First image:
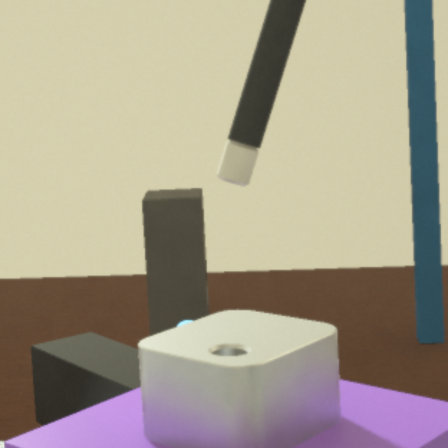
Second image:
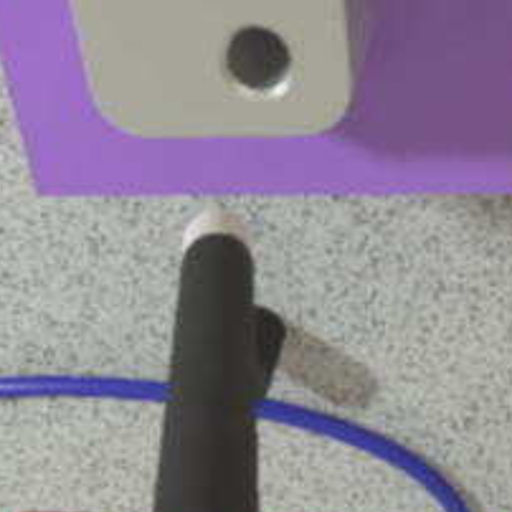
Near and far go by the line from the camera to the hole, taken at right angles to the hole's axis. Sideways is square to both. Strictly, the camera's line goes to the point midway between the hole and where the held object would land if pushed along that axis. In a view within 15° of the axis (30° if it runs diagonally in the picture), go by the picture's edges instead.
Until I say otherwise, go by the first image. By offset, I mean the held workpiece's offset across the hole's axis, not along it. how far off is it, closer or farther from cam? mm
closer, 3.7 mm
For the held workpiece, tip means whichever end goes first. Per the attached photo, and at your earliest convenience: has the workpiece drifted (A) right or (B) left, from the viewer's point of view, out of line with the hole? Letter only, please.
A
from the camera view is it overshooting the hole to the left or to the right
to the right
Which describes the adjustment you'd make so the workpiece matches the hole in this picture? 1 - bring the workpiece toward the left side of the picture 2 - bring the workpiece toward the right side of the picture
1
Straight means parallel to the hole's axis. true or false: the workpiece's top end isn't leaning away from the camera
false
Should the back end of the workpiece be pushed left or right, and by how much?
Left, 20°
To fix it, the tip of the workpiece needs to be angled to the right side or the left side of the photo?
It needs to be angled to the right side.
